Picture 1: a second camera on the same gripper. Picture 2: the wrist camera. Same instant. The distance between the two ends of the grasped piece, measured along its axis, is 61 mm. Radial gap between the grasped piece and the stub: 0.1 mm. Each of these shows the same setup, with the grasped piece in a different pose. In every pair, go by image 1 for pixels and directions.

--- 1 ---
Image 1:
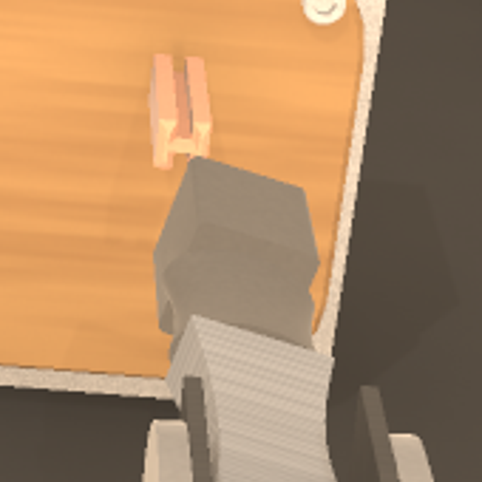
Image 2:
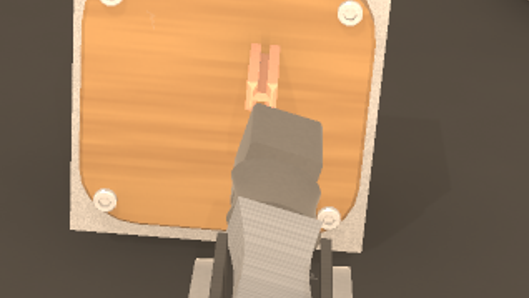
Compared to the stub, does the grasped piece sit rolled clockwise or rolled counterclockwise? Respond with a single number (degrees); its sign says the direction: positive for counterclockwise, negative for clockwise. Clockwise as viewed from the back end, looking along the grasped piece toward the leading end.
-14
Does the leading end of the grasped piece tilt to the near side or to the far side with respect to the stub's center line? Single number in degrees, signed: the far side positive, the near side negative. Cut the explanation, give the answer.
0
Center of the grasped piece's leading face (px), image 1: [228, 223]
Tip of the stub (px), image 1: [183, 150]

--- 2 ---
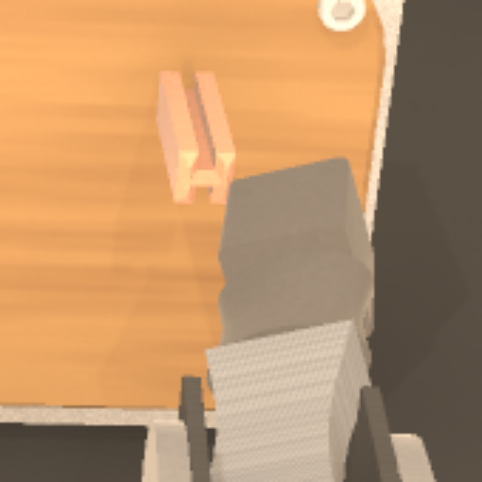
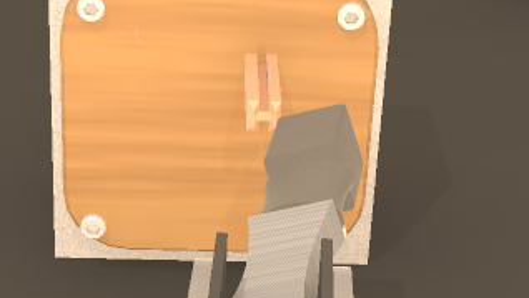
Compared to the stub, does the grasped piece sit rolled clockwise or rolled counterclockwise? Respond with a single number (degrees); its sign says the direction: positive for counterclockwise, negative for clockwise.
20
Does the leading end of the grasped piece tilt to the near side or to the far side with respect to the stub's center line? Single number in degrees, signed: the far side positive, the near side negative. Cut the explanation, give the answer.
5
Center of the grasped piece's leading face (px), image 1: [302, 221]
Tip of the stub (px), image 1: [206, 182]

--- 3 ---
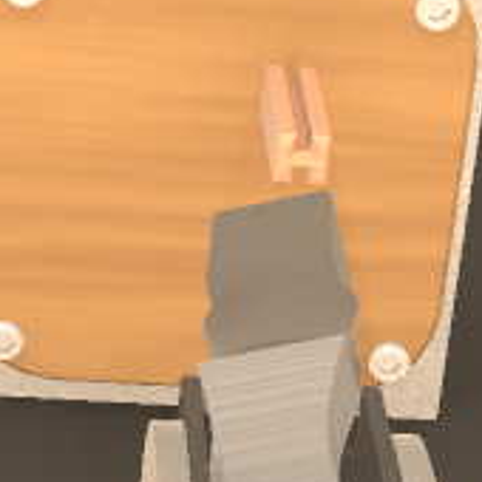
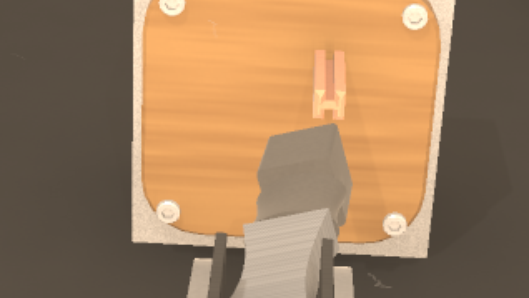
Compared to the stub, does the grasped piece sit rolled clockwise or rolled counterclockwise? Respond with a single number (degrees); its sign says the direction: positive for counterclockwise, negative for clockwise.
18
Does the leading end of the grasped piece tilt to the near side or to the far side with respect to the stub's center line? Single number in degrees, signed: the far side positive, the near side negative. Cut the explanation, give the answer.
5
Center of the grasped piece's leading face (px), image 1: [283, 255]
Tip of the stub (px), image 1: [302, 163]

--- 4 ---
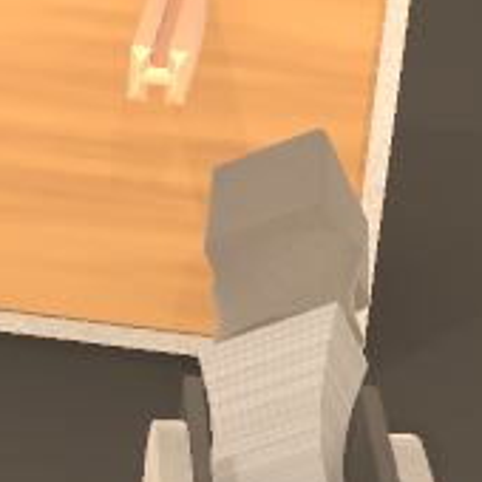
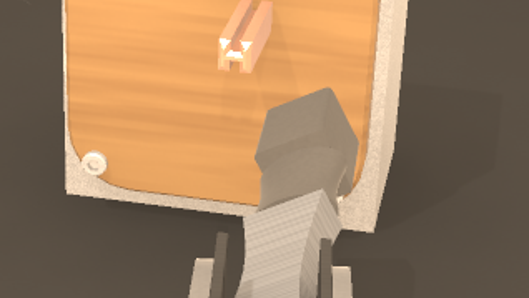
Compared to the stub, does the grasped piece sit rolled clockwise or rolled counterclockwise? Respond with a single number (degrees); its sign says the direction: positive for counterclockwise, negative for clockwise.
29
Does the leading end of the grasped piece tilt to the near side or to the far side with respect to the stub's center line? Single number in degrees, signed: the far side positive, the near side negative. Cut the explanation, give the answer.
-2
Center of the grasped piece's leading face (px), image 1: [290, 197]
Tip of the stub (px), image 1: [156, 80]
